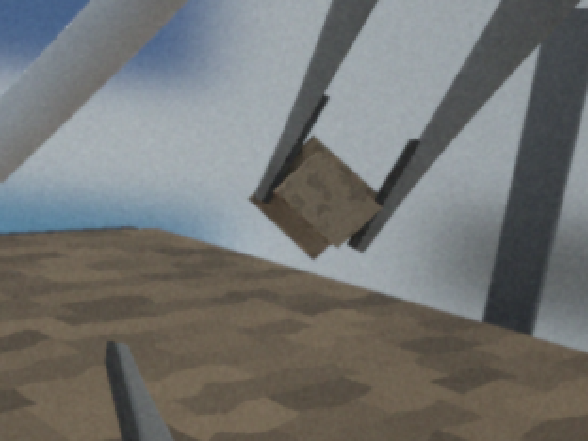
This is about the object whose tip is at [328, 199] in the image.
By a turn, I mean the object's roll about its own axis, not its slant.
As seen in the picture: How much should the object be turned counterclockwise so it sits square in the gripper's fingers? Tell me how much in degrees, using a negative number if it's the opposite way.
16

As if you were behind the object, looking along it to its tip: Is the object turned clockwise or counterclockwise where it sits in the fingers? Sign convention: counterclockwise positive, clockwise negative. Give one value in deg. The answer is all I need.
16

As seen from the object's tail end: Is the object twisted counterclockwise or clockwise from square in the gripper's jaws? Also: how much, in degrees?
counterclockwise, 16 degrees

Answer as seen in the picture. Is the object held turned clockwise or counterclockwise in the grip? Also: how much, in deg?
clockwise, 16 degrees
